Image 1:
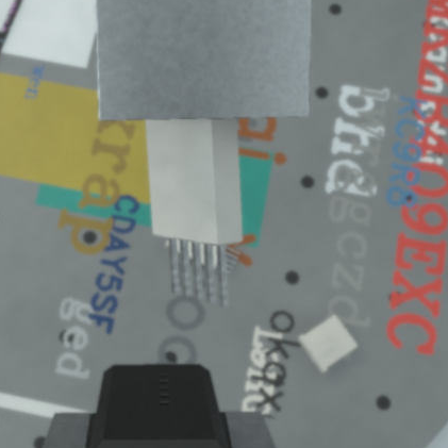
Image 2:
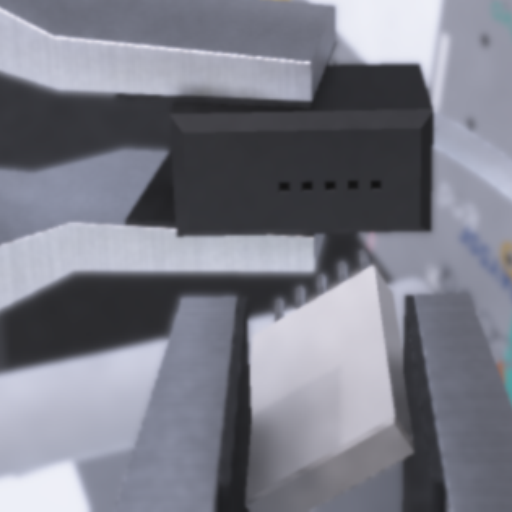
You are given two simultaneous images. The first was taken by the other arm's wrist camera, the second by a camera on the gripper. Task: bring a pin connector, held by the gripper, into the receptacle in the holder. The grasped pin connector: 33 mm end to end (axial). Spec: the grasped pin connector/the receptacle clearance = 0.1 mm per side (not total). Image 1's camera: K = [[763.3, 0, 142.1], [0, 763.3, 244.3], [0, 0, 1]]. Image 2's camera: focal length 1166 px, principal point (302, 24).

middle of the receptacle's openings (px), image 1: (163, 388)
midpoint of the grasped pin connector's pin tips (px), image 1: (198, 298)
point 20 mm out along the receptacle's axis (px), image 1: (162, 231)
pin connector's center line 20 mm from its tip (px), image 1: (189, 134)
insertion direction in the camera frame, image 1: [0.01, 0.99, 0.16]
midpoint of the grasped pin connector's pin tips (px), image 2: (321, 276)
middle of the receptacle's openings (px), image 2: (330, 186)
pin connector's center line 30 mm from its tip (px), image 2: (328, 458)
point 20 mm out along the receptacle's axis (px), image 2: (336, 280)
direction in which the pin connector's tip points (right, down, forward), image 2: [0.00, -0.26, 0.97]
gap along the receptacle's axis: 11.9 mm
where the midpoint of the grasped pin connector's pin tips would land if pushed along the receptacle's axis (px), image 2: (319, 221)
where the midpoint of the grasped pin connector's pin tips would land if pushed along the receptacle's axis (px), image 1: (198, 391)
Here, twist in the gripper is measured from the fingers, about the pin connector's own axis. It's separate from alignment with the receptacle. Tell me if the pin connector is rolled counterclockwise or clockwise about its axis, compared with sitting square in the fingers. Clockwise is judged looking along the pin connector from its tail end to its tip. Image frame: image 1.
counterclockwise
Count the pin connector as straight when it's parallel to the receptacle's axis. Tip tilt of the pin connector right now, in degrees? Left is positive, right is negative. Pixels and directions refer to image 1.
-3°
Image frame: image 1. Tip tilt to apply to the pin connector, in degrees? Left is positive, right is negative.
+3°
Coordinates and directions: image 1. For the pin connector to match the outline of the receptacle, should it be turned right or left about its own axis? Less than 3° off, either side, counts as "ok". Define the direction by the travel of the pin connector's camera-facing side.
left
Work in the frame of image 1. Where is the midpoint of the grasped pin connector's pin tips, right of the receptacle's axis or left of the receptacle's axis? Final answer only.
right
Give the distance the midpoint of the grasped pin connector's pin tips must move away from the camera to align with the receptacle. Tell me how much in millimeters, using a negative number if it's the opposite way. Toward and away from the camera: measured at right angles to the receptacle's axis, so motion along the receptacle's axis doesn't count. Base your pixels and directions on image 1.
1.1
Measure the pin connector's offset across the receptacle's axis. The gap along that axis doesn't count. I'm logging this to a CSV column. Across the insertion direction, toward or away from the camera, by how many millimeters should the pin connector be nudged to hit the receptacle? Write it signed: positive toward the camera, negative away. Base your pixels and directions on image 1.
-1.1
